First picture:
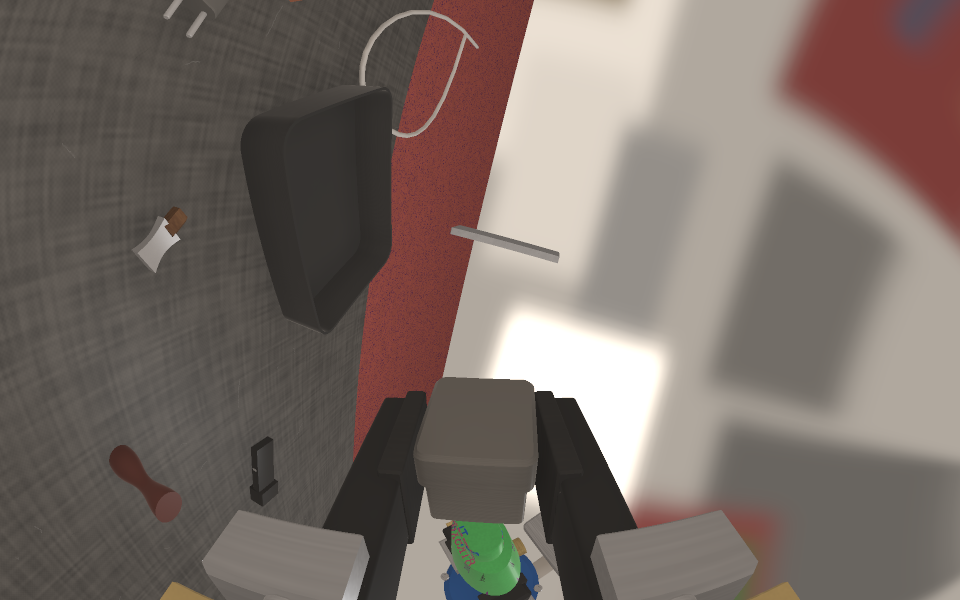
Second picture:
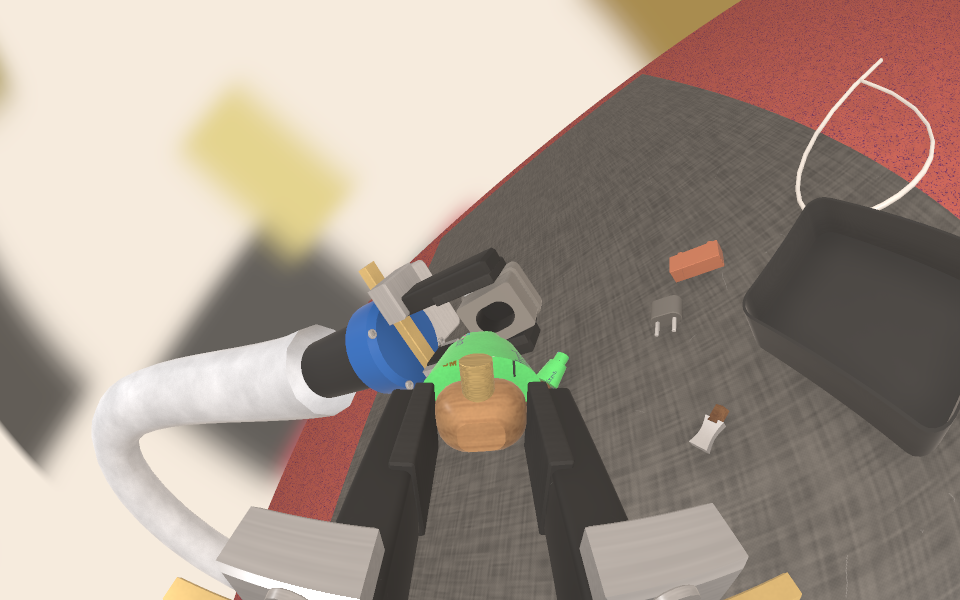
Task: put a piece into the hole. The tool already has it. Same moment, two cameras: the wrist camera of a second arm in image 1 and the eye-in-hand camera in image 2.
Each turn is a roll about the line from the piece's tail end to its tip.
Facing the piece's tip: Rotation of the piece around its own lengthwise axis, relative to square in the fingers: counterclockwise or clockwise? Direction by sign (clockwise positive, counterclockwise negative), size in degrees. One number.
+4
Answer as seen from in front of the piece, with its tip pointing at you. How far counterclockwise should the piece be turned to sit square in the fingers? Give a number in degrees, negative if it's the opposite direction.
+4
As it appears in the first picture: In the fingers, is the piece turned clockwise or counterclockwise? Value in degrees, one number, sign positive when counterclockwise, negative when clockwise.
-4
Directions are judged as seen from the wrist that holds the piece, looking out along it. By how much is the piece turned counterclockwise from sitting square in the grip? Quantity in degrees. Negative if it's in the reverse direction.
+4
